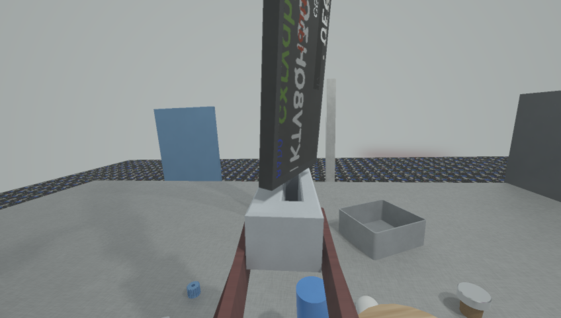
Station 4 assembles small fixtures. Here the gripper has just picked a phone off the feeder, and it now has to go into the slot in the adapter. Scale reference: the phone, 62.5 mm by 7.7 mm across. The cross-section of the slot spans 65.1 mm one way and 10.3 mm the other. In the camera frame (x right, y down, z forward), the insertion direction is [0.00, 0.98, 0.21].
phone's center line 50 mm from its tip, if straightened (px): (294, 86)
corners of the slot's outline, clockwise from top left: (285, 168), (298, 168), (301, 200), (281, 200)
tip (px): (292, 173)

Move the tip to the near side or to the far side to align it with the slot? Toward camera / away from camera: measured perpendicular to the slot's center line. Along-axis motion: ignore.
far side

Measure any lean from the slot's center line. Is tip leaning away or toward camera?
away

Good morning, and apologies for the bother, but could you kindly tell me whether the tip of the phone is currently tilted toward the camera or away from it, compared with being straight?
Away
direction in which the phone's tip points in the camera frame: [-0.05, 0.97, 0.25]

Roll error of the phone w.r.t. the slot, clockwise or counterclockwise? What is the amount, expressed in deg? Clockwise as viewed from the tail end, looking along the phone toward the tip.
clockwise, 25°
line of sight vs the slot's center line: 72°

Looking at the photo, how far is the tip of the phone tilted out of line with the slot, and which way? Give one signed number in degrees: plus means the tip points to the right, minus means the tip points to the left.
-3°

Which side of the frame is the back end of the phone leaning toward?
Right
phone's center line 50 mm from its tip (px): (298, 86)
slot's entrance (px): (291, 180)
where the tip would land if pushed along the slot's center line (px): (292, 184)
